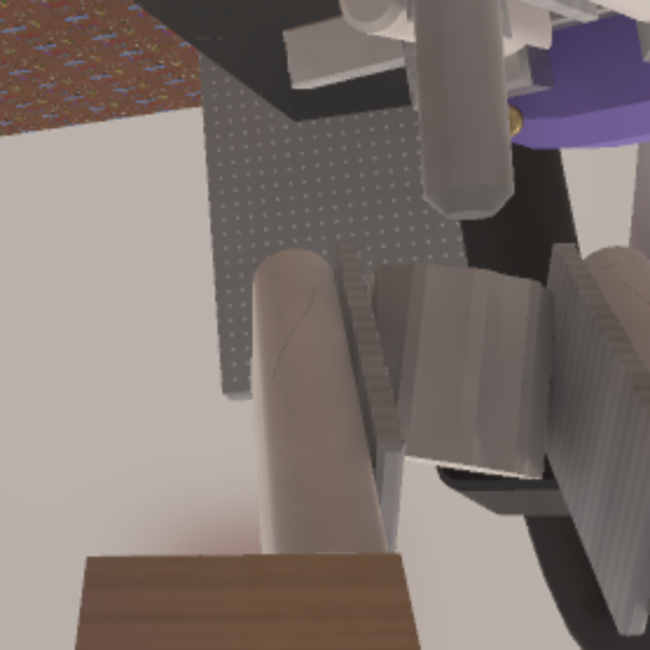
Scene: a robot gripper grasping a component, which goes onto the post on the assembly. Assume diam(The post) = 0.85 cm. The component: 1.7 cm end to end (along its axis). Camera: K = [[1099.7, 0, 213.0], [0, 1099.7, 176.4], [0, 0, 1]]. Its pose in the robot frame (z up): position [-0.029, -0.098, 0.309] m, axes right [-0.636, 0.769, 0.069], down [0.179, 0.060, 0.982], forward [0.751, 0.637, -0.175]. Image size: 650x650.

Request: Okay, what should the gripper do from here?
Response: Tilt the component's back end 9.1 deg to the right and 3.0 deg away from the viewer, pivoting on its leading end. Shift the component 1.2 mm to the right and 1.6 mm toward the viewer. Then guide it straight on.

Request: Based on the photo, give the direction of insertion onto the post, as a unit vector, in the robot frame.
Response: [0.01, 0.08, -1.00]

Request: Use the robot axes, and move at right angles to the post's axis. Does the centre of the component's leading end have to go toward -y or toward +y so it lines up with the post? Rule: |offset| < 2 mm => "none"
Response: none

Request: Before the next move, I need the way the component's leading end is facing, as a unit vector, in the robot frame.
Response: [-0.09, 0.22, -0.97]

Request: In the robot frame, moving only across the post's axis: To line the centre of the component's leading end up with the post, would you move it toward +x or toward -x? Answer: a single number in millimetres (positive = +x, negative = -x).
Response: -1.9

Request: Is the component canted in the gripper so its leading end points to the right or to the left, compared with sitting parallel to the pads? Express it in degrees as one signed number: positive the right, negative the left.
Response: 9.6
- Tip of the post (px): (469, 215)
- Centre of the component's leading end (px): (461, 284)
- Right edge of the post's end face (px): (494, 214)
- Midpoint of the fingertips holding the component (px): (445, 328)
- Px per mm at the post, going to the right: 10.9
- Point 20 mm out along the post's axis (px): (484, 432)
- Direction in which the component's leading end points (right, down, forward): [0.16, -0.96, 0.24]
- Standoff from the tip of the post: 6.3 mm
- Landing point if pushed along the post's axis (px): (457, 219)
